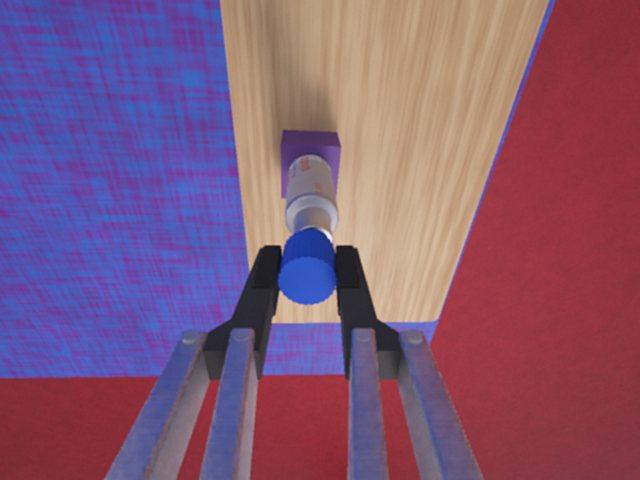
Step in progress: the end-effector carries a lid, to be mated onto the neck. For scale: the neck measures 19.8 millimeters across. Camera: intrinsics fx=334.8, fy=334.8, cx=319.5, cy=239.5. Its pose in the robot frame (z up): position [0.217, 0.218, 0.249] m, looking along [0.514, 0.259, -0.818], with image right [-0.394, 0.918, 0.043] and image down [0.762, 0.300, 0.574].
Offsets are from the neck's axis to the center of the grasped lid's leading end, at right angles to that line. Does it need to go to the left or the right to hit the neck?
right
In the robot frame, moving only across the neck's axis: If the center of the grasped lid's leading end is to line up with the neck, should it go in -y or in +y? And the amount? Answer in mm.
+y, 2.6 mm
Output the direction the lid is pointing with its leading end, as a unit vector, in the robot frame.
[0.09, 0.08, -0.99]
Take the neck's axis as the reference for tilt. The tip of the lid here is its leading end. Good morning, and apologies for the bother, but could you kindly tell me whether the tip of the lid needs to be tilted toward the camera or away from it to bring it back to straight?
Toward
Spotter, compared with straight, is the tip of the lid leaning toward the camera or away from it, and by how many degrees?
Away from the camera, 7°
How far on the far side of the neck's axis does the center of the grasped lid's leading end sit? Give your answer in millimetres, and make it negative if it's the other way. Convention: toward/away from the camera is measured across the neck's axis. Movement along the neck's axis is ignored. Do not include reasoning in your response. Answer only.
-1.7
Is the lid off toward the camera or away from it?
toward
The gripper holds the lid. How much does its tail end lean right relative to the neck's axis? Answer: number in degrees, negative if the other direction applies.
-2
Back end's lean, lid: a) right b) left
b
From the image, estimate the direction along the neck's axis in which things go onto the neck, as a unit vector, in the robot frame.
[0.00, 0.00, -1.00]
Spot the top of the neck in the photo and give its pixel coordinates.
[313, 243]
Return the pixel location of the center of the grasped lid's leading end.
[309, 251]
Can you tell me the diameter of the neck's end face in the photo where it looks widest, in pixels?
40 px
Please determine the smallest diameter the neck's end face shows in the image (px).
32 px
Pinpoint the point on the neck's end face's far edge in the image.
[313, 258]
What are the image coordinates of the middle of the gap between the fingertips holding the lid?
[308, 258]
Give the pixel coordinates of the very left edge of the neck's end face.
[293, 243]
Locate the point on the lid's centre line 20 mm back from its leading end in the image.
[307, 276]
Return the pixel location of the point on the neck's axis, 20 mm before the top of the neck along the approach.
[314, 269]
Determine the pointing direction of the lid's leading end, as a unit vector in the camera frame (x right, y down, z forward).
[0.00, -0.48, 0.88]
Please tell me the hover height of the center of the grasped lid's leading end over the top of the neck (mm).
9.4 mm
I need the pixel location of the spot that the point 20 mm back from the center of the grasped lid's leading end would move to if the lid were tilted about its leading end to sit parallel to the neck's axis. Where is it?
[309, 280]
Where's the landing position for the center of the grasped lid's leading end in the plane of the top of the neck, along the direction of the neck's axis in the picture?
[308, 240]
